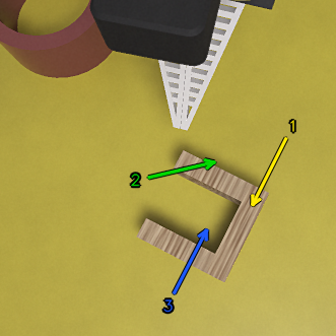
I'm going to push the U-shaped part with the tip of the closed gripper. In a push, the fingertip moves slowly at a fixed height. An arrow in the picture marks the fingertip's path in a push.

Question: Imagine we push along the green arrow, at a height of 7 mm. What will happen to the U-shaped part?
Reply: It slides, and turns clockwise by about 30° (seen from above).
